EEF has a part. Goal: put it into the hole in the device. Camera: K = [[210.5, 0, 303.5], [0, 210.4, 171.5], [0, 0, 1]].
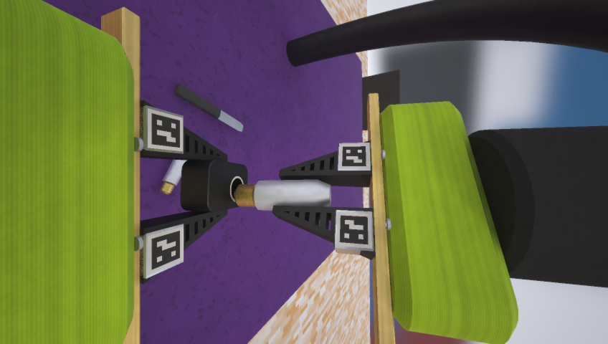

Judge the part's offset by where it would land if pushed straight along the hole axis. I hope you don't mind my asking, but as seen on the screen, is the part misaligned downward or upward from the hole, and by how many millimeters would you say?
Downward, 4 mm
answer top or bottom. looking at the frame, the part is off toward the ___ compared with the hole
bottom
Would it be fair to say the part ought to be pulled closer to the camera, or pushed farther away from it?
pushed
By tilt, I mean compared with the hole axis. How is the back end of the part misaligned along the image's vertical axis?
Tilted up
